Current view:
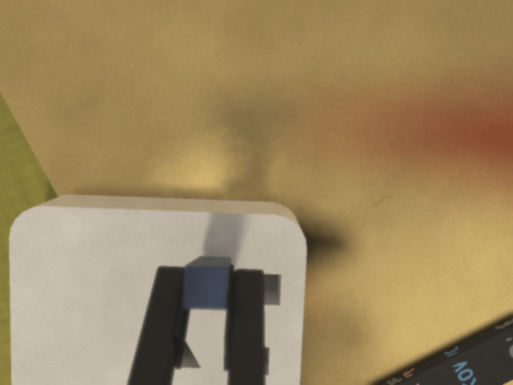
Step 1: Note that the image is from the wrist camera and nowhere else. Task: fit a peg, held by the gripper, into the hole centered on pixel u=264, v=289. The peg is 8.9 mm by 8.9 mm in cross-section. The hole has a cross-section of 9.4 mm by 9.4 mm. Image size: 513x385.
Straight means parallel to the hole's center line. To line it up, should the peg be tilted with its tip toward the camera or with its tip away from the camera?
Tilt it 11.3° with its tip toward the camera.

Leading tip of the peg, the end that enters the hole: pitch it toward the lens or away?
Toward the lens

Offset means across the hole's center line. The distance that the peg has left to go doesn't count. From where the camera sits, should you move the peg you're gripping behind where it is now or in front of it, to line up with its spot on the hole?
Behind

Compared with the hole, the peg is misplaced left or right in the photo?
Left

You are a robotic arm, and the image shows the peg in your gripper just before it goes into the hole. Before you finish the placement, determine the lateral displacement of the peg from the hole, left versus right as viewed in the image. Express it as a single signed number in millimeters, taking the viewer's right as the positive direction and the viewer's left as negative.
-14.7 mm
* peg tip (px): (215, 271)
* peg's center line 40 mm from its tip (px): (207, 285)
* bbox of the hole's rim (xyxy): [248, 273, 281, 305]
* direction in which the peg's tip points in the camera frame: [-0.03, 0.07, 1.00]
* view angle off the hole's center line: 17.2 degrees
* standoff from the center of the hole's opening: 0.0022 m
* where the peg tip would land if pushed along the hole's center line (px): (215, 269)
